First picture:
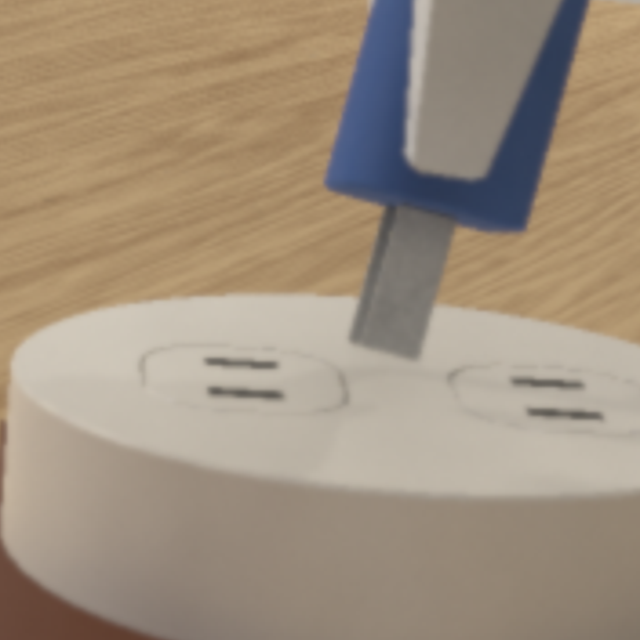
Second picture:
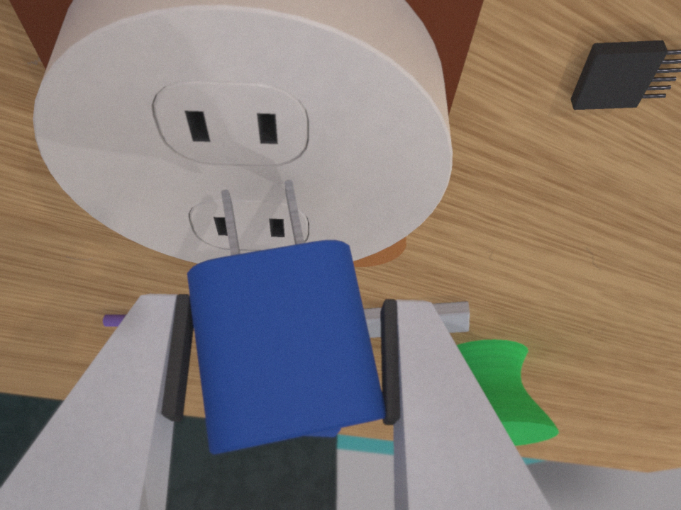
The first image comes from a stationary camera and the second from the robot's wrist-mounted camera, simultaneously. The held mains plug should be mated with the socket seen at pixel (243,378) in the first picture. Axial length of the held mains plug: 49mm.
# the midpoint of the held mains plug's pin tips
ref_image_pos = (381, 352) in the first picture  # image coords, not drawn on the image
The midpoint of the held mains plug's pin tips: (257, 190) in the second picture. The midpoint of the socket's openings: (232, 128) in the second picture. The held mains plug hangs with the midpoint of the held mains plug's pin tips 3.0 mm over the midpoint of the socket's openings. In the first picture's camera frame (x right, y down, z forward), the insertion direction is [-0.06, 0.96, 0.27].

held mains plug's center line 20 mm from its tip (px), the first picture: (430, 176)
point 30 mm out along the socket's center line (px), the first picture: (266, 106)
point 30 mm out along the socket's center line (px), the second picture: (214, 272)
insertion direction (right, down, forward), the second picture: [0.01, -0.87, 0.49]
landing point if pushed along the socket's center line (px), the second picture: (258, 178)
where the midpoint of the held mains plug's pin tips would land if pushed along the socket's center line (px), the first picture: (379, 378)

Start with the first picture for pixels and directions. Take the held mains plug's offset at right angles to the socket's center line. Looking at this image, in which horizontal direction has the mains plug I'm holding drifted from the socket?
To the right.

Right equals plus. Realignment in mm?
-15 mm

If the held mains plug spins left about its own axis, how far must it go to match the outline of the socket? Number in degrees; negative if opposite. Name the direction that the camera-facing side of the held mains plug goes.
0

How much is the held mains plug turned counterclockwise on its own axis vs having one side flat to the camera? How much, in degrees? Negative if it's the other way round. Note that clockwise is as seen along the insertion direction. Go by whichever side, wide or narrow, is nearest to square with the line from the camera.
8

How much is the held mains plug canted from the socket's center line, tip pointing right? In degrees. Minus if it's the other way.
-10

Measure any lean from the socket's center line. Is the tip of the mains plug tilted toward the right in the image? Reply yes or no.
no

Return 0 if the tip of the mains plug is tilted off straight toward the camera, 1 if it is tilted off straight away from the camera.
0

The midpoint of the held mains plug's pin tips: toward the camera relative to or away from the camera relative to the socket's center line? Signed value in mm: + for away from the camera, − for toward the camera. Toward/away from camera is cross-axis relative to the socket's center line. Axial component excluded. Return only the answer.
5

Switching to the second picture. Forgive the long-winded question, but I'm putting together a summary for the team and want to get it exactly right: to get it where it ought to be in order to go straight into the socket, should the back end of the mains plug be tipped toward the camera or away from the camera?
Toward

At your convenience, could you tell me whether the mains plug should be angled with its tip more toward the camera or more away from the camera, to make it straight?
Away

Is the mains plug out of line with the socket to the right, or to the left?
right

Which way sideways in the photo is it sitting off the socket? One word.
right
